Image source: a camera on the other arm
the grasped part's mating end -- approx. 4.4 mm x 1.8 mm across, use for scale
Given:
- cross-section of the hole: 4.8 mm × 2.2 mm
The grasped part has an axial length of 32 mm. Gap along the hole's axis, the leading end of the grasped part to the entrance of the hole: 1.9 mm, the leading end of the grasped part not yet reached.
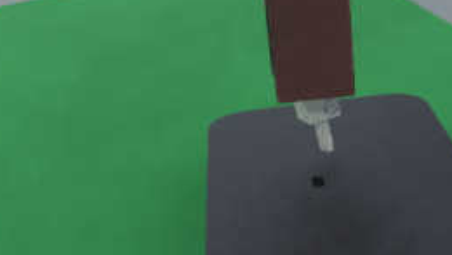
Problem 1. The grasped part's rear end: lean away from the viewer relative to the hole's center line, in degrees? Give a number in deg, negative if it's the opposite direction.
7
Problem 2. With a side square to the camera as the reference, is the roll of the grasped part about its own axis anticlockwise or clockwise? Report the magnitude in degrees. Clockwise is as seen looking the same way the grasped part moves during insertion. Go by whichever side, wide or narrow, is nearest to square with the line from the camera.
Can't tell exactly from this view: probably between 11° clockwise and 25° anticlockwise. I'd look again from closer, or from another side.
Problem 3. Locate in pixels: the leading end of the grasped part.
(327, 149)
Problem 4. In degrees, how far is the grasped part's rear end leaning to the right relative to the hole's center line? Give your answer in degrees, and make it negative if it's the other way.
-8
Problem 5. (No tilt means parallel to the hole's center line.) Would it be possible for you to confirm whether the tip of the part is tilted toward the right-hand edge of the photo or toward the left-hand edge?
It is tilted toward the right-hand edge.
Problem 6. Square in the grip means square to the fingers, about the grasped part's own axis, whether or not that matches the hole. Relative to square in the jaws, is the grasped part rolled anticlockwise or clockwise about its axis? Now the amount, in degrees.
Can't tell exactly from this view: probably between 15° clockwise and 22° anticlockwise. A closer look or another angle would help.
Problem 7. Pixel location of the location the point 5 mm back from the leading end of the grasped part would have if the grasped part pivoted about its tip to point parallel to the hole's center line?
(324, 125)
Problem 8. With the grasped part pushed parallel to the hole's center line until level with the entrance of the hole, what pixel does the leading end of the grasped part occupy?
(328, 158)
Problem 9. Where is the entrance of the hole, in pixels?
(318, 181)
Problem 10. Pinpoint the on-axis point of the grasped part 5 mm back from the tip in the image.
(321, 124)
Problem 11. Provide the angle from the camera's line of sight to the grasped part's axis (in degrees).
74°
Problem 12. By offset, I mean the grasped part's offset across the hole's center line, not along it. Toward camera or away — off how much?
10.4 mm away from the camera.
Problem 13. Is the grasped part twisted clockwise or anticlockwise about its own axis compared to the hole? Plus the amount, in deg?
Can't tell exactly from this view: somewhere between 9° anticlockwise and 45° anticlockwise. A closer look or another angle would help.
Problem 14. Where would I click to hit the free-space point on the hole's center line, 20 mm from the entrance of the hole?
(307, 79)
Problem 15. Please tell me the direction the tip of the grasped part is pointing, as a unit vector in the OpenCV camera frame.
[0.24, 0.92, 0.31]
